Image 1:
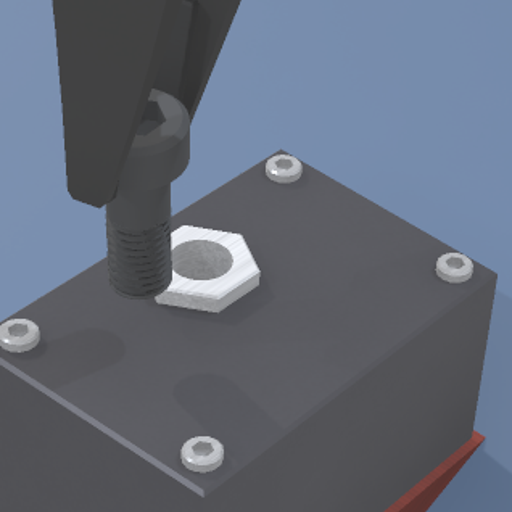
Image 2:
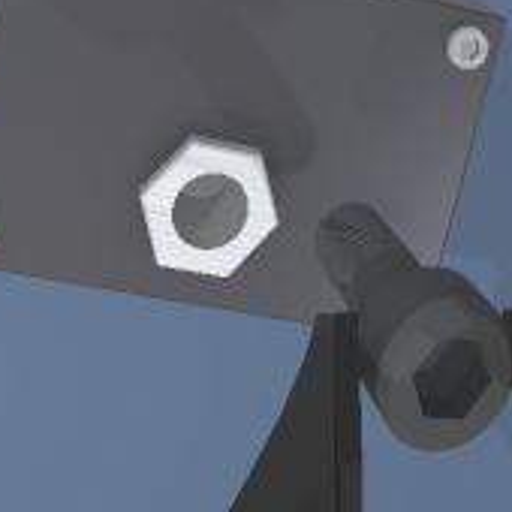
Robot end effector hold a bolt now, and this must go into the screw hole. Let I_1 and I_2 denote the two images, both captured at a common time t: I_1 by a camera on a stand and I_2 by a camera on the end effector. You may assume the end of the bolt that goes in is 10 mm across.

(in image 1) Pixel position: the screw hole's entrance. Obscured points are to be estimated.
[200, 259]
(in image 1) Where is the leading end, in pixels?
[140, 279]
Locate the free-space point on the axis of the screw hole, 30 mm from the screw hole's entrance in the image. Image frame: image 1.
[209, 115]
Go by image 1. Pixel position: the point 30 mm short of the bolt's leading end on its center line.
[136, 139]
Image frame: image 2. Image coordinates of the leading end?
[348, 237]
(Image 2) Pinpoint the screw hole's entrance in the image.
[210, 211]
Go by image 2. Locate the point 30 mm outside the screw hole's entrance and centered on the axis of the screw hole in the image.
[228, 322]
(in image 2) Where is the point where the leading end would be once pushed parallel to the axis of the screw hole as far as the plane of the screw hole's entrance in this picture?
[336, 212]
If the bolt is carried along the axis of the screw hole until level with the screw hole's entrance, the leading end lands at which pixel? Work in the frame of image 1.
[138, 318]
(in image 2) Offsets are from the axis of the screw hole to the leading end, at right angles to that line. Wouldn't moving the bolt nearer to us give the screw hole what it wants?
Yes
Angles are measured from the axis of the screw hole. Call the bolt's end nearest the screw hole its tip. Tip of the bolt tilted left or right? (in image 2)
Left
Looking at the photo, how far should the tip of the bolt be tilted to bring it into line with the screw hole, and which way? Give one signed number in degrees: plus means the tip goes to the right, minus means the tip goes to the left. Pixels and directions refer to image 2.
6°
